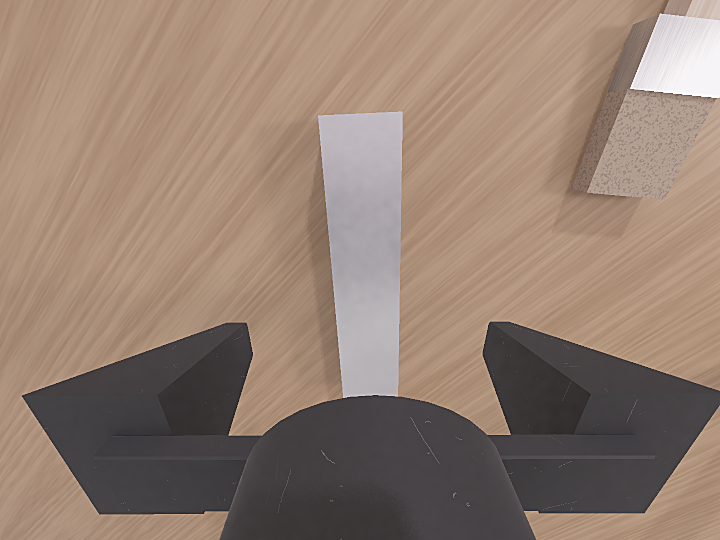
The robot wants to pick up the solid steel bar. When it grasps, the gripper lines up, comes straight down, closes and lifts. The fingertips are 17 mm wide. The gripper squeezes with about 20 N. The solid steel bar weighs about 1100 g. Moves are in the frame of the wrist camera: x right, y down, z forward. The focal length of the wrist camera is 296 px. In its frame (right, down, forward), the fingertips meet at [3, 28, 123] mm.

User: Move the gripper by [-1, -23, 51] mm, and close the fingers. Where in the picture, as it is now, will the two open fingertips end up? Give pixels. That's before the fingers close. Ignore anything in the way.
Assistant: [280, 279] and [447, 279]

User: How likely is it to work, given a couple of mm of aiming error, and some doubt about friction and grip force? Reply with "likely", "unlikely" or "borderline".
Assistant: likely
